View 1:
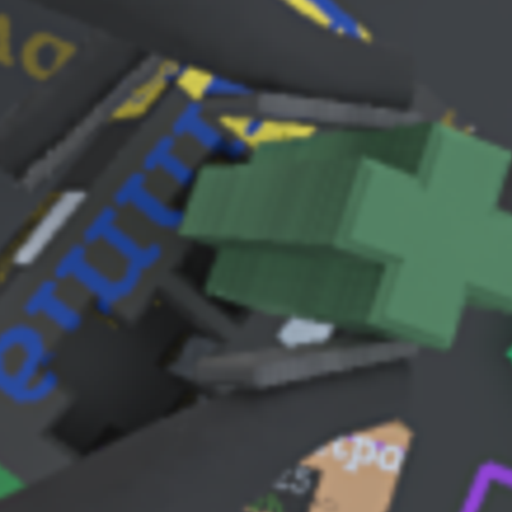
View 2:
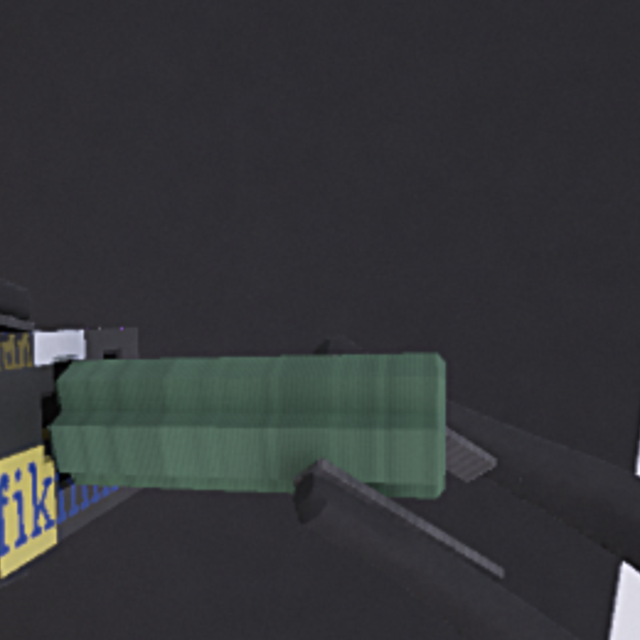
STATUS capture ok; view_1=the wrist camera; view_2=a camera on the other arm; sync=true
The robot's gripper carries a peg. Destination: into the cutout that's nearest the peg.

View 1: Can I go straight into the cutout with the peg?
Not yet. Twist the peg 19° clockwise, as seen from its tail end. Then slide it straight in.
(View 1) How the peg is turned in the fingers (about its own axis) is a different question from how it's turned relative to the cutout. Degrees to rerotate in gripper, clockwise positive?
-19°
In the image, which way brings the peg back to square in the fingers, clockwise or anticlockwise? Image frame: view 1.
anticlockwise
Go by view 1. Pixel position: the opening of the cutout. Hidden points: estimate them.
(261,228)
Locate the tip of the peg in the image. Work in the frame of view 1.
(259,226)
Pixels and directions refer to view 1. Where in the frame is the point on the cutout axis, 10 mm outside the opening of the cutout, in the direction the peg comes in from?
(284,230)
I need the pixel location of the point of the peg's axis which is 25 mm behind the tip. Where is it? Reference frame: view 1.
(322,230)
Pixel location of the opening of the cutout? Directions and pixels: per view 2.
(68,420)
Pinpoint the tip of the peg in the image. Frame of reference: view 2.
(69,422)
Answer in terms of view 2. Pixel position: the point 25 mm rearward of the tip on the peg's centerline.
(206,423)
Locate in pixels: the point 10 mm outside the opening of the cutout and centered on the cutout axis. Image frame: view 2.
(121,421)
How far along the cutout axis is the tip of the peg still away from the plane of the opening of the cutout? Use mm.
0 mm
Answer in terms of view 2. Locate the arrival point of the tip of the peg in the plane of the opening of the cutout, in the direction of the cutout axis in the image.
(68,422)
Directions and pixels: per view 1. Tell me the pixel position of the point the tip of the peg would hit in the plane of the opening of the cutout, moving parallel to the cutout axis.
(259,226)
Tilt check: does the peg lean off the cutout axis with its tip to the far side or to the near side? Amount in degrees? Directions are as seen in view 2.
0°
